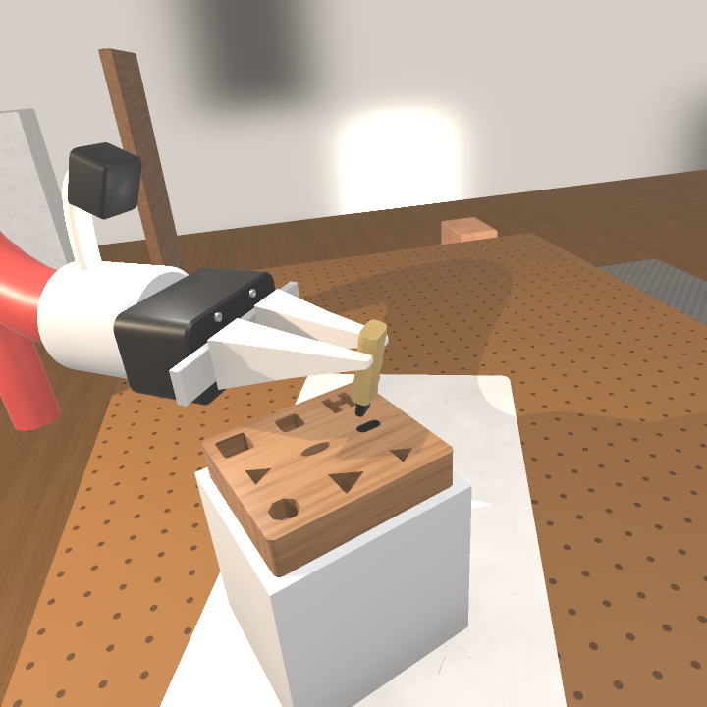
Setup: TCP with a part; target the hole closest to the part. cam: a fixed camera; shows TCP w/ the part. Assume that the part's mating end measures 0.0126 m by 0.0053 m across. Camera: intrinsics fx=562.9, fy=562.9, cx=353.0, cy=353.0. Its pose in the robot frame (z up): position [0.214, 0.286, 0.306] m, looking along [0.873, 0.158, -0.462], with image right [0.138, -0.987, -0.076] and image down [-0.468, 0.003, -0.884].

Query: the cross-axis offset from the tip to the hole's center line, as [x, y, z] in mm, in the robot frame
[-3.3, -3.2, 0.0]
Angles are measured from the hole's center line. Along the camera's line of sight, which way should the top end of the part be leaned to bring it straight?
Away from the camera
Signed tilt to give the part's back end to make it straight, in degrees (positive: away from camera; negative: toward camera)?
+14°
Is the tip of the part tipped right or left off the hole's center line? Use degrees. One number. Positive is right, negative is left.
-9
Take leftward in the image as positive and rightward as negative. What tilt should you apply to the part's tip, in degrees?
-9°
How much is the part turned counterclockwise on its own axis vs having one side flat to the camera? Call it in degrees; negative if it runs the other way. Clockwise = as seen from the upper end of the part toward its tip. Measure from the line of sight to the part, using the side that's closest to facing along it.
-21
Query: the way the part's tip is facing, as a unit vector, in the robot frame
[0.21, 0.19, -0.96]
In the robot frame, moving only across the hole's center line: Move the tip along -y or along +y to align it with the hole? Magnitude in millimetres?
3 mm -y
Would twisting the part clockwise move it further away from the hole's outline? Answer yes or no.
No
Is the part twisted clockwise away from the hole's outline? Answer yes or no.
No
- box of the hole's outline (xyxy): [356, 420, 380, 432]
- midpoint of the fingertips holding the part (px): [378, 351]
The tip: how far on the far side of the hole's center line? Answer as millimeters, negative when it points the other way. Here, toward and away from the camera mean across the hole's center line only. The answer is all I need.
4
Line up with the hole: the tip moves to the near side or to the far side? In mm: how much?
4 mm to the near side
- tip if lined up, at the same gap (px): [367, 413]
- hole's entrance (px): [368, 426]
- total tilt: 17 degrees
